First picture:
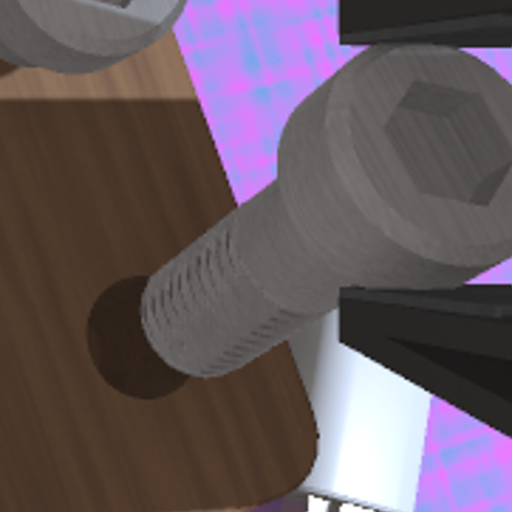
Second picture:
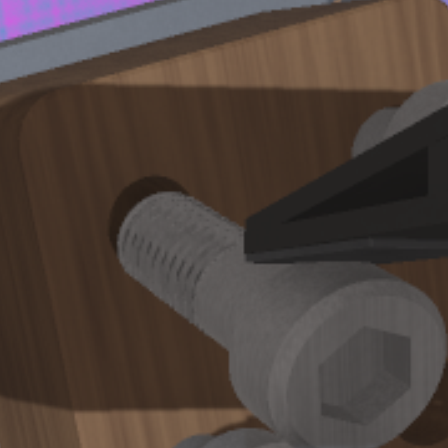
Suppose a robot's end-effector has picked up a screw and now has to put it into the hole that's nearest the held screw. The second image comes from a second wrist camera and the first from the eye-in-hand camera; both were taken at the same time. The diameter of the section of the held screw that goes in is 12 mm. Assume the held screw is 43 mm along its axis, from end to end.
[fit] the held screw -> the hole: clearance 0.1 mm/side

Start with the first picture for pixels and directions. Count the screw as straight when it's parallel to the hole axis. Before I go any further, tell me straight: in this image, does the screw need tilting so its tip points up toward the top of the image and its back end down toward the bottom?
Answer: Yes

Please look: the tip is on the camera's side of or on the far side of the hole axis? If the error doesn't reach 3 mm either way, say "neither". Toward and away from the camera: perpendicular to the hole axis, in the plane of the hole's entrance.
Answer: neither
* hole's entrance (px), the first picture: (144, 337)
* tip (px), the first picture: (195, 320)
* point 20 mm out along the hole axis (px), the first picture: (245, 318)
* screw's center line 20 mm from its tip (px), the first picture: (298, 248)
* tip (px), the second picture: (160, 236)
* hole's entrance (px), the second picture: (152, 224)
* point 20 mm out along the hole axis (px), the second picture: (236, 238)
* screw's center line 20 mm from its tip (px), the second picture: (243, 293)
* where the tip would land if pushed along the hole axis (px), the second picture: (135, 231)
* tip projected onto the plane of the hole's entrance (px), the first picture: (164, 326)
